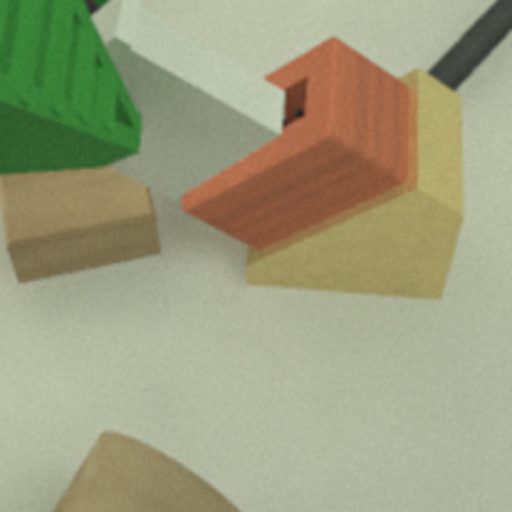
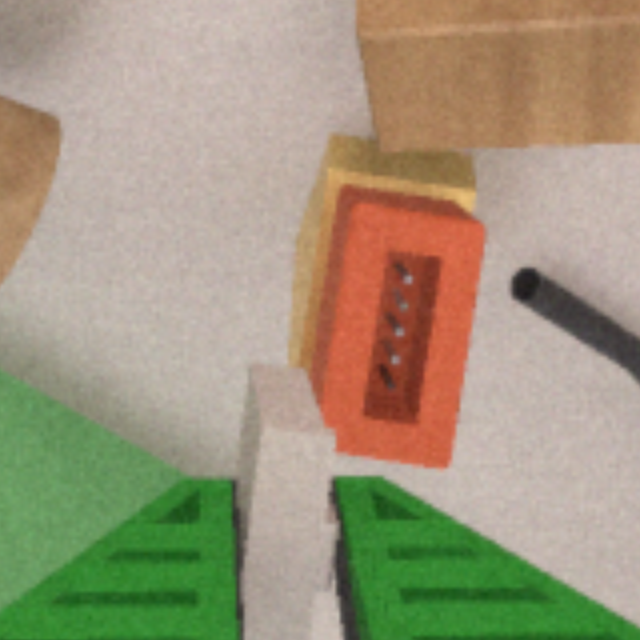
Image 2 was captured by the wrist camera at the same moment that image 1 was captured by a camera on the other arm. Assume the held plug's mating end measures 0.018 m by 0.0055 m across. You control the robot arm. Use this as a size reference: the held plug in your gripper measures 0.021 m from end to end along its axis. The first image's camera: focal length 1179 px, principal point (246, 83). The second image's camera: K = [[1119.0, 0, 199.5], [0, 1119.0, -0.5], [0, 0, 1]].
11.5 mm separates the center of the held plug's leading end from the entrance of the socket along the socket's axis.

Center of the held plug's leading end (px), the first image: (229, 148)
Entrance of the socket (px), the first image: (254, 124)
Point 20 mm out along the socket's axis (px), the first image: (128, 49)
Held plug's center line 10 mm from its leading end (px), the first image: (155, 107)
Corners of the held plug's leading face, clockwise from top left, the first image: (182, 160), (286, 92), (282, 136), (176, 201)
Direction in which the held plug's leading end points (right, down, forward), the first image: [0.77, 0.45, 0.46]
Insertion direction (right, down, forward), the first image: [0.74, 0.45, 0.49]
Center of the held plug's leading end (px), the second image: (264, 455)
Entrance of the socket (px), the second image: (402, 337)
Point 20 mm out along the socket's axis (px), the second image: (440, 404)
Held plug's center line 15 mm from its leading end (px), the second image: (276, 520)
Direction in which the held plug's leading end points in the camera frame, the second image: [-0.01, 0.04, 1.00]
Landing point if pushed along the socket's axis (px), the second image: (259, 412)
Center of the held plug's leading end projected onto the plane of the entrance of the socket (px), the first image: (306, 192)
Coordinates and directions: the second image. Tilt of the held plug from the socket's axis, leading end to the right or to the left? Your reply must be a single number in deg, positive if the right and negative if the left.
-2
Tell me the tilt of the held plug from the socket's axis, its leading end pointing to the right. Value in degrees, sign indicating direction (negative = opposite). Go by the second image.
-2
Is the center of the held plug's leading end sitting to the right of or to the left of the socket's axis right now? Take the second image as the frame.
Left
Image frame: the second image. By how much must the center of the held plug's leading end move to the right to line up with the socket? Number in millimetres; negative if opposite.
+17
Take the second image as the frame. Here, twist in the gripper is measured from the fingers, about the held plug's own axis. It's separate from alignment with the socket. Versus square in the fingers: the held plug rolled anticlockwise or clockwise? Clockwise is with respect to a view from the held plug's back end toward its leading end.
Clockwise
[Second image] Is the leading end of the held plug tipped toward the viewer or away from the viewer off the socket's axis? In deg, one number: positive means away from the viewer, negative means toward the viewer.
+2
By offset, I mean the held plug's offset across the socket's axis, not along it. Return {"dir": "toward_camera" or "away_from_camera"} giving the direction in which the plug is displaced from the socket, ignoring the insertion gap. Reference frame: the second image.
{"dir": "away_from_camera"}
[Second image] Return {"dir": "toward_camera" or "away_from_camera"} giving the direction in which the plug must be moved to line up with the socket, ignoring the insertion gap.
{"dir": "toward_camera"}
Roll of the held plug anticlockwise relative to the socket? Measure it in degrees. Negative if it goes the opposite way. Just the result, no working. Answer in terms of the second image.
+1
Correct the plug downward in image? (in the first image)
No
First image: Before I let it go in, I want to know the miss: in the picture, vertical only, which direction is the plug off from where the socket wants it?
Down
